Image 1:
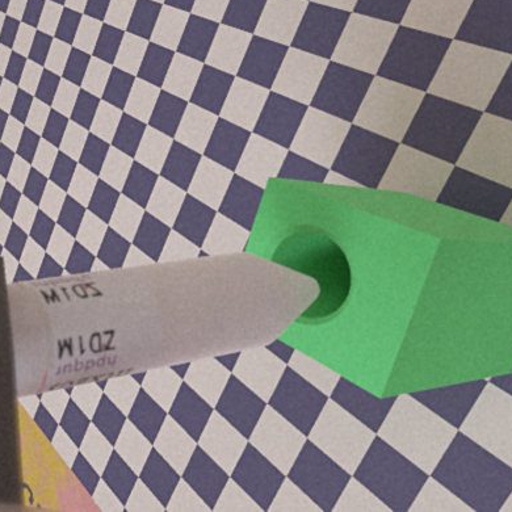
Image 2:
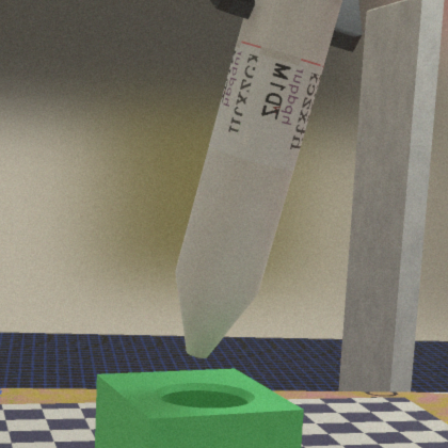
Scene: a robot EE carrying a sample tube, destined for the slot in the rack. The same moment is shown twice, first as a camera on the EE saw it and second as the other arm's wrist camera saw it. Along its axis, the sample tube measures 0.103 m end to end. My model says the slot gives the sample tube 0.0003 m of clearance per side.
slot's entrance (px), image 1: (304, 274)
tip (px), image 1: (310, 288)
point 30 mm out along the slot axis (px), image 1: (228, 275)
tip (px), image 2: (196, 354)
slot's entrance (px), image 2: (204, 395)
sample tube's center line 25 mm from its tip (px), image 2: (223, 260)
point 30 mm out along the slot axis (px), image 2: (210, 275)
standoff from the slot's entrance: 8.7 mm
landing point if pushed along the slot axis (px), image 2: (195, 388)
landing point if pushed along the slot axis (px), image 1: (330, 287)
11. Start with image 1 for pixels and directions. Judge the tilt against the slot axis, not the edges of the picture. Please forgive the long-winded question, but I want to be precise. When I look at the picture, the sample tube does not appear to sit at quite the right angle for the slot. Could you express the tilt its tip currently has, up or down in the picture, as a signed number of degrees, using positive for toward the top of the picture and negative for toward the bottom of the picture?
+6°
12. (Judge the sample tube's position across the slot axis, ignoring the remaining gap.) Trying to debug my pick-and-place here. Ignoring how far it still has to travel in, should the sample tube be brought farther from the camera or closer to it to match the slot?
Farther
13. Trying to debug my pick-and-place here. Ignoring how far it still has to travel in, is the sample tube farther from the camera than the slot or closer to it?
Closer
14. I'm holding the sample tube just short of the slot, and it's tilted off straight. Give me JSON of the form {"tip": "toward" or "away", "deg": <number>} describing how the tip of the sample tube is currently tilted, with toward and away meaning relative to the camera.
{"tip": "toward", "deg": 11}
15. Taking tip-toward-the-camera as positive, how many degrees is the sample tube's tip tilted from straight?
11 degrees
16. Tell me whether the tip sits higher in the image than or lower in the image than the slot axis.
lower
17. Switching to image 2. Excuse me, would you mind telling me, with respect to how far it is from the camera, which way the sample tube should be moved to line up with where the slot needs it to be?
Nearer the camera
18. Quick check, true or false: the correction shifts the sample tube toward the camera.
True
